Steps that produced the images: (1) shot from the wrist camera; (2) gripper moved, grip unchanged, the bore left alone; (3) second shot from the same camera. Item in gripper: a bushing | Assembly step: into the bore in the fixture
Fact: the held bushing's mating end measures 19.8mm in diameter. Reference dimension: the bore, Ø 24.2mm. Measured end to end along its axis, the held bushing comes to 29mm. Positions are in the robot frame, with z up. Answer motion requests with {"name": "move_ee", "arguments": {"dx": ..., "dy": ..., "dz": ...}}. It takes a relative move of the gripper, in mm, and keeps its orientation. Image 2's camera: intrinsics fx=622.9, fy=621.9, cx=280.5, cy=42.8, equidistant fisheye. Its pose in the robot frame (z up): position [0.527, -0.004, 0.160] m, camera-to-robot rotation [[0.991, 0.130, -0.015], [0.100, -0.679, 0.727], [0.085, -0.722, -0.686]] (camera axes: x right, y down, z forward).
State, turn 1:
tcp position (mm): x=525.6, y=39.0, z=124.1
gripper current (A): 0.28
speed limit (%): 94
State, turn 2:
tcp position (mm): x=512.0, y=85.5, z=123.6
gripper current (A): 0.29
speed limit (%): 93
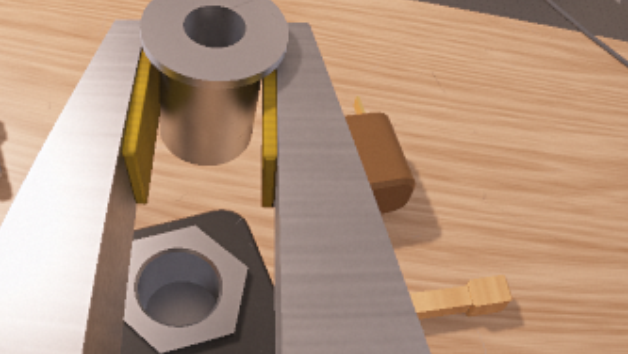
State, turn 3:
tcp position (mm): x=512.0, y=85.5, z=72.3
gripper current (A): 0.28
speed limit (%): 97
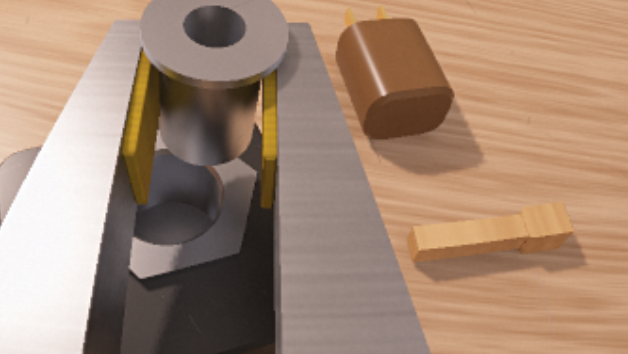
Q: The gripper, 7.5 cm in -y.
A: {"name": "move_ee", "arguments": {"dx": 0.0, "dy": -75.0, "dz": 0.0}}
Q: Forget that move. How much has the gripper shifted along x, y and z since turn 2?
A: x=0.0, y=0.0, z=-51.3
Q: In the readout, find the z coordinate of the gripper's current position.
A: 72.3 mm
